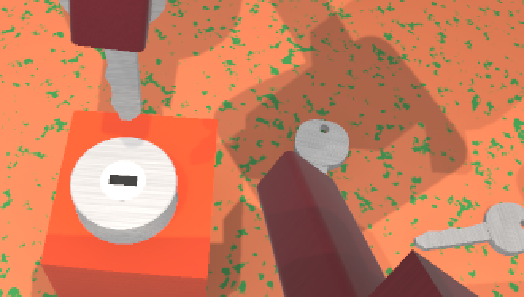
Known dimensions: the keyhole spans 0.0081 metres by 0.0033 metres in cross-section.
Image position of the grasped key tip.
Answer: (126, 115)
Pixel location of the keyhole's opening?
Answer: (122, 180)
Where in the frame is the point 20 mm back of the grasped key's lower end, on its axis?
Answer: (119, 57)
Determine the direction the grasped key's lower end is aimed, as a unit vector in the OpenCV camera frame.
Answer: [-0.02, 0.60, 0.80]
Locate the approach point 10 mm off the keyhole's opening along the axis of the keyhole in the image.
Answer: (119, 161)
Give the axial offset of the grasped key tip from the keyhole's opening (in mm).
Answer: 36.5 mm
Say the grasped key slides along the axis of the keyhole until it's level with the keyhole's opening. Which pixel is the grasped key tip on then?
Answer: (137, 194)
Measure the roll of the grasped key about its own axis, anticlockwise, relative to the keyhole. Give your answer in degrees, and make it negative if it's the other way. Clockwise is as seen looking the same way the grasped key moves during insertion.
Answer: 0
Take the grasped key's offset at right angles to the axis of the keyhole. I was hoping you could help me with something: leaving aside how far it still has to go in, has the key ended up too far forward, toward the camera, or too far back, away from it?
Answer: forward
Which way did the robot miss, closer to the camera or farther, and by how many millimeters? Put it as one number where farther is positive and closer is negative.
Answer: -5.2 mm
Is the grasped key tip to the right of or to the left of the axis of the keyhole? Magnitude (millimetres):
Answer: Right, 3.4 mm
